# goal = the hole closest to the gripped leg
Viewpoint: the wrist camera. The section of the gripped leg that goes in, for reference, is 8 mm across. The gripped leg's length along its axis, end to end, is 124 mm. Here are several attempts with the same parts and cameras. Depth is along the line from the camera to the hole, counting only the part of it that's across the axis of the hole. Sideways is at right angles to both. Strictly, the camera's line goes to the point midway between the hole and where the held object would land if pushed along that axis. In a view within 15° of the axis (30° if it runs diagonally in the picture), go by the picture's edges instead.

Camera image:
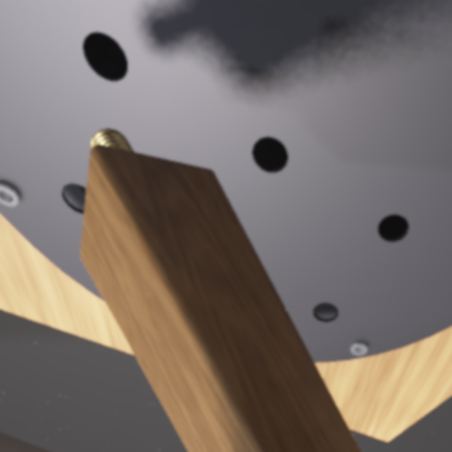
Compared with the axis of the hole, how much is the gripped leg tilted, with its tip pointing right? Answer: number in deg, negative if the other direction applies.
-23.3

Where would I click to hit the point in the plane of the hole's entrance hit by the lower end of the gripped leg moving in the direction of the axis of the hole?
(132, 69)

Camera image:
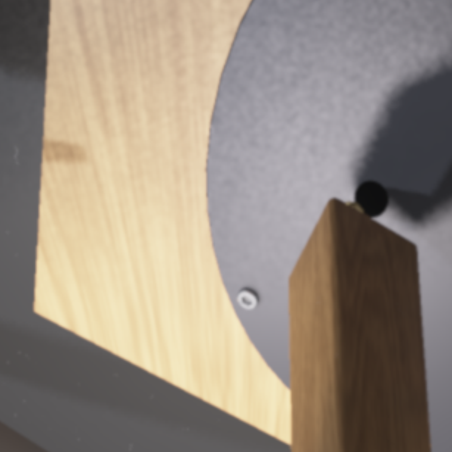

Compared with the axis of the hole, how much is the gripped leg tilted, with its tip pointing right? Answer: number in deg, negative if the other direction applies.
-11.6

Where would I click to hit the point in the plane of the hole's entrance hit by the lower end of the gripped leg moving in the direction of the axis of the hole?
(356, 197)

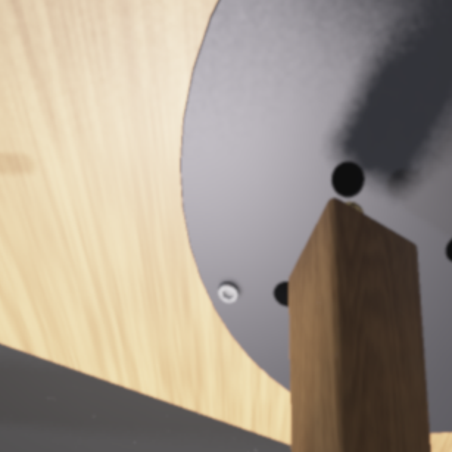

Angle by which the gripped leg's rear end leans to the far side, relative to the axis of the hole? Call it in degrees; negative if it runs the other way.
0.0

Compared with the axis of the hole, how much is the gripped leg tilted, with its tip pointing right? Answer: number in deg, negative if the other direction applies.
0.0

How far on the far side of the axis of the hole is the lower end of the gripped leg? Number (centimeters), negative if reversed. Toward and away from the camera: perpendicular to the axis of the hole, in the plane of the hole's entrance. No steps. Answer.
0.0

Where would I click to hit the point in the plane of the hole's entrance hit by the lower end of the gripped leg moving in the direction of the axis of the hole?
(347, 180)

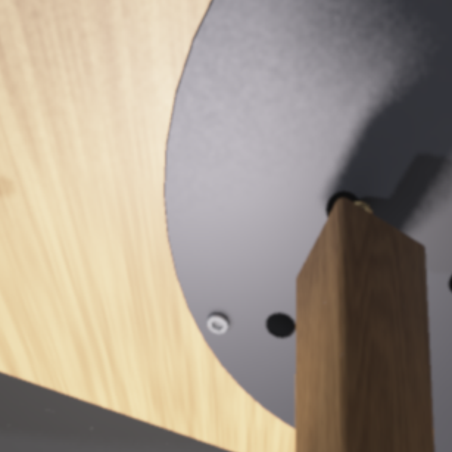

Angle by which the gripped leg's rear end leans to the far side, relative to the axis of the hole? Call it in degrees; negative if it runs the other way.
0.0

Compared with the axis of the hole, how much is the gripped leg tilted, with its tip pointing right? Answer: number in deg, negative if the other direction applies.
0.0

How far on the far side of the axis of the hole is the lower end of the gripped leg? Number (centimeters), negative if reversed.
0.0

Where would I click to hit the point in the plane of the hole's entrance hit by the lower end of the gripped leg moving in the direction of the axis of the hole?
(358, 211)

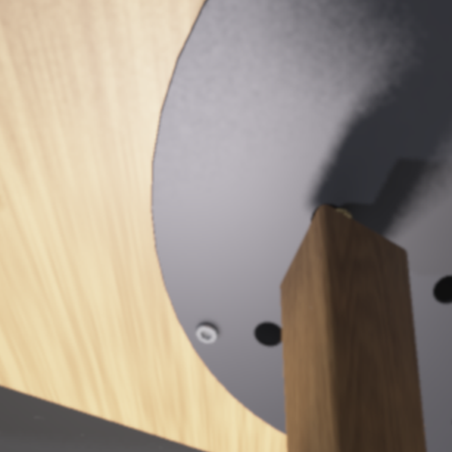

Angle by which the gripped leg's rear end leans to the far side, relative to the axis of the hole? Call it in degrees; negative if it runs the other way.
-1.1

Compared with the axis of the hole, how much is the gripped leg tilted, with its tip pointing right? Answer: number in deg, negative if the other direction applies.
-1.4

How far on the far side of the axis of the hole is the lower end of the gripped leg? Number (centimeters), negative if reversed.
-0.1

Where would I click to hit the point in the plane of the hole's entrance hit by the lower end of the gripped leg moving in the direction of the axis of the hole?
(339, 217)

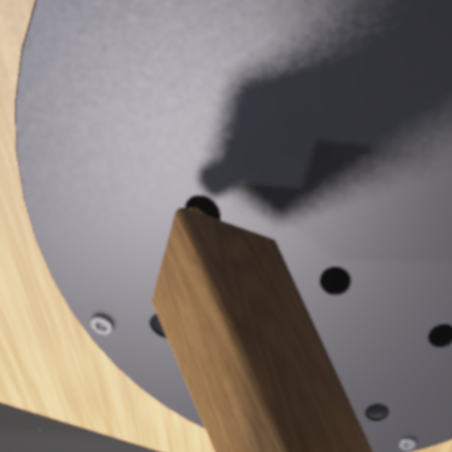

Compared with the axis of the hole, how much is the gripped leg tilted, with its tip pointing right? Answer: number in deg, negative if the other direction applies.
-18.5

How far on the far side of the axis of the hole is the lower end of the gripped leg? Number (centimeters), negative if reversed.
-0.4

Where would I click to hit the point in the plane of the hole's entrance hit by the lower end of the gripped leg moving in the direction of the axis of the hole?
(200, 196)

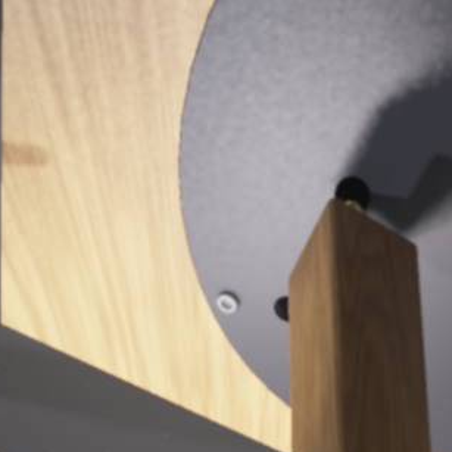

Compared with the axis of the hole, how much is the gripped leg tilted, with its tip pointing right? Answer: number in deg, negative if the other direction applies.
-8.2

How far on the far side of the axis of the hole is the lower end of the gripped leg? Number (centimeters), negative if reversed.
0.2

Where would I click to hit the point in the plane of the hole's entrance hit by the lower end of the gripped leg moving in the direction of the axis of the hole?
(352, 205)

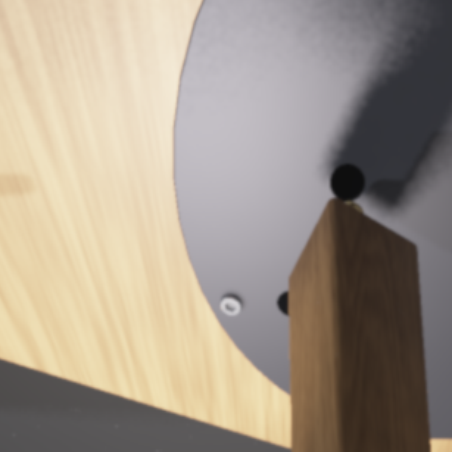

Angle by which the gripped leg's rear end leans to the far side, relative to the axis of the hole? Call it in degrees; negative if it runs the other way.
-0.4

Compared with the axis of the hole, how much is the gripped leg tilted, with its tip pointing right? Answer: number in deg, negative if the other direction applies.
-0.9

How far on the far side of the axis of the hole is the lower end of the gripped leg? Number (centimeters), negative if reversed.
0.3

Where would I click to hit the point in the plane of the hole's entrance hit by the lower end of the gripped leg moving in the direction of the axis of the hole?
(349, 194)
